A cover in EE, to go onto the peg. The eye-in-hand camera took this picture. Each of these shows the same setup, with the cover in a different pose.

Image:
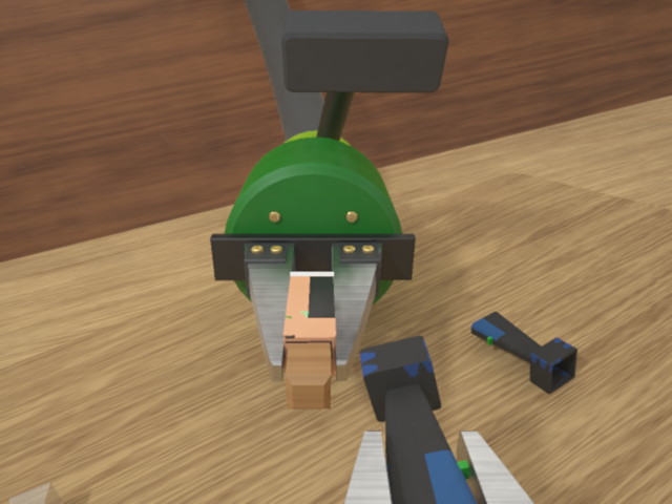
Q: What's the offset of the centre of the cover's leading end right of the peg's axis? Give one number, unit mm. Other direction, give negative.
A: 25
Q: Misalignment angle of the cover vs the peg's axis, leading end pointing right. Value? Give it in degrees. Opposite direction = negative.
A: -1
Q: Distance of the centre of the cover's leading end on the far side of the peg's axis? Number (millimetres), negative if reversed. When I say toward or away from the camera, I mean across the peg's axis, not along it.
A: -11
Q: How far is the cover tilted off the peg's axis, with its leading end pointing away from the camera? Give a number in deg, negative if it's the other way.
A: -2
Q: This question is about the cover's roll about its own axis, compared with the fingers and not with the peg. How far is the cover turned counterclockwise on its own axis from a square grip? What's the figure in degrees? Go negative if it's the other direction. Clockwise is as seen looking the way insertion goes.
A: 16
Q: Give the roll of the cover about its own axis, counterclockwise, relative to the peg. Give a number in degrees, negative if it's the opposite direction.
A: 16

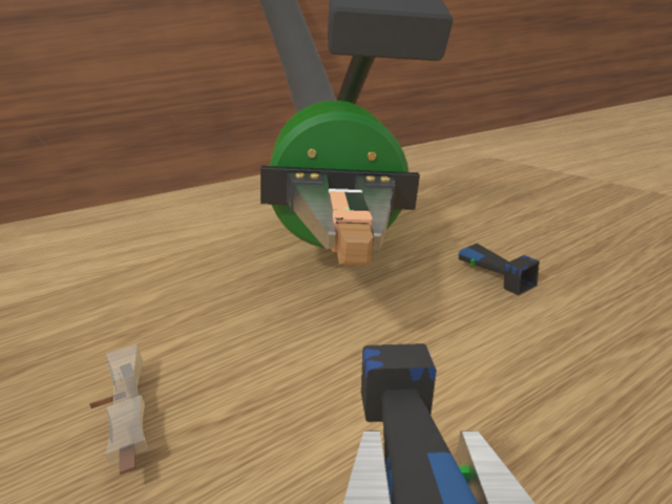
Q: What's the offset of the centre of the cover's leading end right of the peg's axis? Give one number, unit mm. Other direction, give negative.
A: 1
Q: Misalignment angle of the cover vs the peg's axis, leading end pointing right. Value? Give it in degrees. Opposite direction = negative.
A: 0
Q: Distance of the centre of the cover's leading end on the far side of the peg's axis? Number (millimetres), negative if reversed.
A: 3
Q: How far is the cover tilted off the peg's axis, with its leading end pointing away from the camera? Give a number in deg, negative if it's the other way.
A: 0
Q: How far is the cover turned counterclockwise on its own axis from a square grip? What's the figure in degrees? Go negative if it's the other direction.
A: 0
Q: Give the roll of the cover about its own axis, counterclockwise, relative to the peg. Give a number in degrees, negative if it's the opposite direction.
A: 3

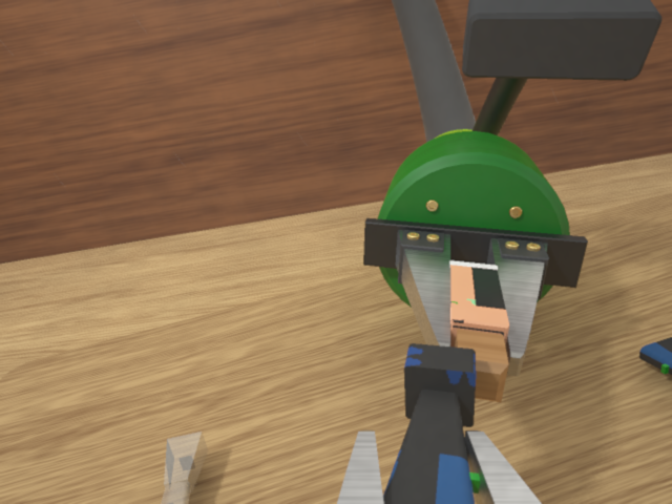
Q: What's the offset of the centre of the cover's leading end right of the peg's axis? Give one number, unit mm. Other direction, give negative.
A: -10
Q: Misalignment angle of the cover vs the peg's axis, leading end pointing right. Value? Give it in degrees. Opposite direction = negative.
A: 3
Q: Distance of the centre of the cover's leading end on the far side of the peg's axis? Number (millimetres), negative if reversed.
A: -5
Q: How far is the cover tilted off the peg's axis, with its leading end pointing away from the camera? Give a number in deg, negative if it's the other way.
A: 0
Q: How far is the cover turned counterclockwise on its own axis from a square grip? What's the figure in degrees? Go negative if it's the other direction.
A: 6
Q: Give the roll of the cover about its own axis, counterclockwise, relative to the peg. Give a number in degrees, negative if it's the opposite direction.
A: 5
